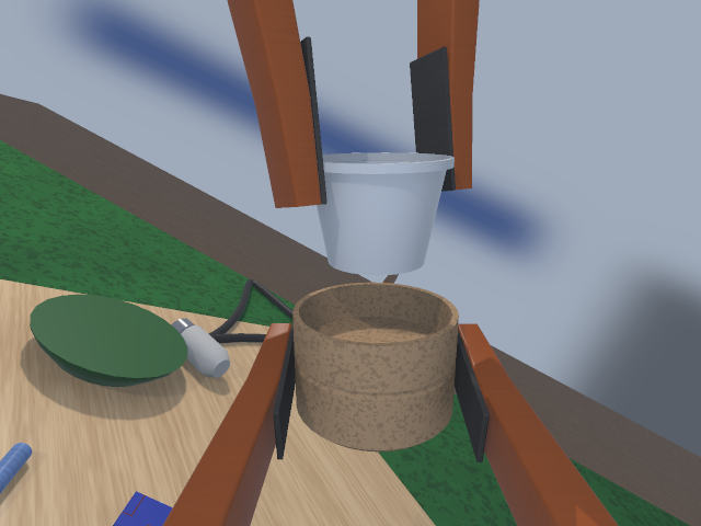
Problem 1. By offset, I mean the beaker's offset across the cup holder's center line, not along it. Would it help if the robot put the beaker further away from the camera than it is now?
No
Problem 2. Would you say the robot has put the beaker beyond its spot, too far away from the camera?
Yes
